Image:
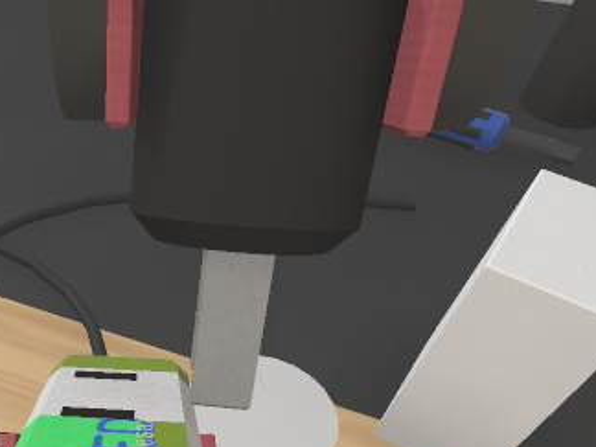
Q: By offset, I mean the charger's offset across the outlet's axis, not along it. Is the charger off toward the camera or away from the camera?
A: away from the camera
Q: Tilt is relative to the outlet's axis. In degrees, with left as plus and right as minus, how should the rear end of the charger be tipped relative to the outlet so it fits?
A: +1.6°
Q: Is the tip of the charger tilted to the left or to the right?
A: The tip is tilted to the left.
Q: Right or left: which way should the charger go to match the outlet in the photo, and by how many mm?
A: Left, 13 mm
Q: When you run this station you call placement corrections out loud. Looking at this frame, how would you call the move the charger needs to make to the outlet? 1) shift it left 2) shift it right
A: 1
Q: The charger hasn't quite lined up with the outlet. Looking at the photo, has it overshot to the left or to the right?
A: It has overshot to the right.
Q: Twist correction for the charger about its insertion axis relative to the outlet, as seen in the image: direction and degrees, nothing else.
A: counterclockwise 3.6°
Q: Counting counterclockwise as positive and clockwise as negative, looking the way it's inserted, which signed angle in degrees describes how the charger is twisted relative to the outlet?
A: -3.6°
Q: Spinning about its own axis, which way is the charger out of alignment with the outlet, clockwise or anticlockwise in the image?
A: It's out clockwise.
